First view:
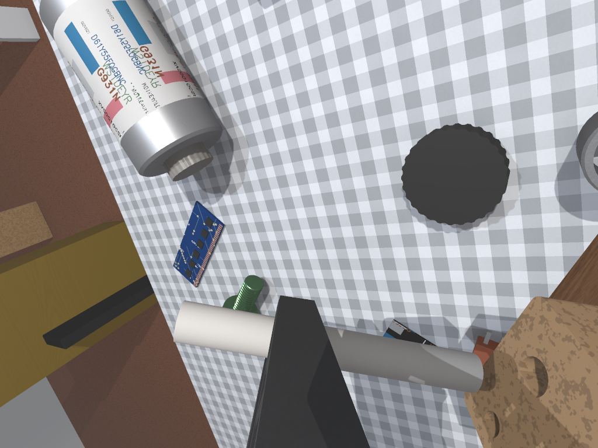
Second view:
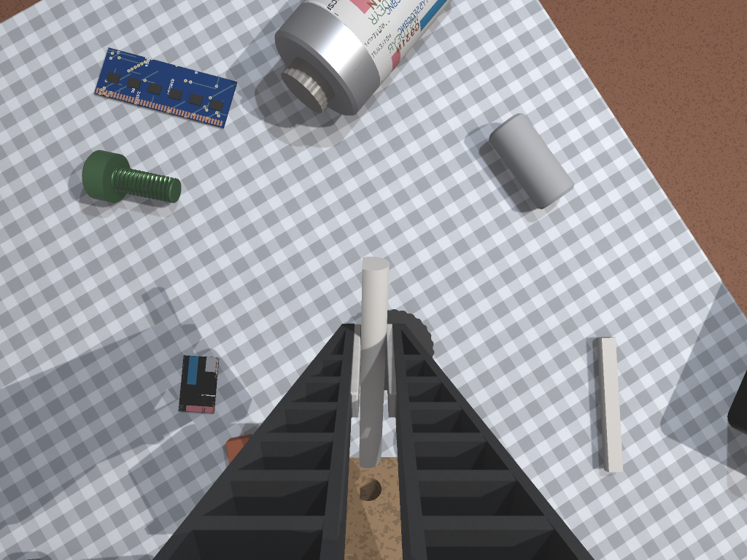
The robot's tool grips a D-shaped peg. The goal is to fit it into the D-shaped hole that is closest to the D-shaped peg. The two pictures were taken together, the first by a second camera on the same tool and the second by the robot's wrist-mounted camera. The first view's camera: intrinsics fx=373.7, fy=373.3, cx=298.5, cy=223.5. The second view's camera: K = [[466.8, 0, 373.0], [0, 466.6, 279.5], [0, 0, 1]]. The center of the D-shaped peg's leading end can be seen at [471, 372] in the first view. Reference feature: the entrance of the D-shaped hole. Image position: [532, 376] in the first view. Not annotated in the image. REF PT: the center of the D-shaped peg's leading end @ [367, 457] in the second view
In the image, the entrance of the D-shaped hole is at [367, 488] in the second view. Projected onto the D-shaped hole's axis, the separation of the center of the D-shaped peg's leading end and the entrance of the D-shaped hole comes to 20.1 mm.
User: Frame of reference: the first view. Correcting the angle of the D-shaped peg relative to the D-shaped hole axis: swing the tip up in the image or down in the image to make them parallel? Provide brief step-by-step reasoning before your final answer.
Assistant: Tip at [471, 372]
50 mm back along its center line: [302, 342]
If it were straight, that would be at [301, 349]
The difference has a component of 7.2 px up in the image
At about 3.85 px/mm, that's 7.2 / 3.85 = 1.9 mm
Its back end leans asin(1.9 / 50) = 2° that way, so its tip points down in the image
So: Up
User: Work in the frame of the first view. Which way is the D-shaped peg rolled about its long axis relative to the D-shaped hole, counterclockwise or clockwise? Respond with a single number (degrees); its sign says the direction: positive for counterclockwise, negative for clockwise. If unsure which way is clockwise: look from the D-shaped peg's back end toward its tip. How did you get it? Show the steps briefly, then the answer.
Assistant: Across its tip, its midline runs from [465, 356] to [478, 389]
Matched to the D-shaped hole, that would run from [464, 356] to [478, 389]
So it's rolled about 1° clockwise
So: -1
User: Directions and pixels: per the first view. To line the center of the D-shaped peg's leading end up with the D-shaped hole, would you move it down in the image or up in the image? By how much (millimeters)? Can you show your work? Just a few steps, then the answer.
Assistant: Tip at [471, 372], D-shaped hole at [532, 376]
Gap along the axis ≈ 20.1 mm
Pushed straight in, it lands at [535, 381]
Its miss has a component of 4.2 px down in the image
Scale that way ≈ 3.64 px/mm
Offset = 4.2 / 3.64 = 1.2 mm
So: Up, 1.2 mm
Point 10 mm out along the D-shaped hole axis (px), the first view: [501, 372]
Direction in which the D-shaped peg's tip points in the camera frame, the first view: [0.97, 0.20, 0.10]
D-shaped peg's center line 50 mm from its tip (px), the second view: [370, 351]
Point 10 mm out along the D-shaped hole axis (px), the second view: [367, 472]
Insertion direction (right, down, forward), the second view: [0.00, 0.89, 0.46]
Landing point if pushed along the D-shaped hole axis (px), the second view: [367, 491]
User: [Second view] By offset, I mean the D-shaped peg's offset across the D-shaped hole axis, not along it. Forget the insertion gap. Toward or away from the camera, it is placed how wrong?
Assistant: Too much toward the camera
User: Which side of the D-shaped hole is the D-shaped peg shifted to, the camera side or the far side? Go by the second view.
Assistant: The camera side, 1.4 mm.
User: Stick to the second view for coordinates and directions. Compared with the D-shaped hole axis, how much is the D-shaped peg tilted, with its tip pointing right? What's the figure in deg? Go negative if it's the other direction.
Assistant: -1
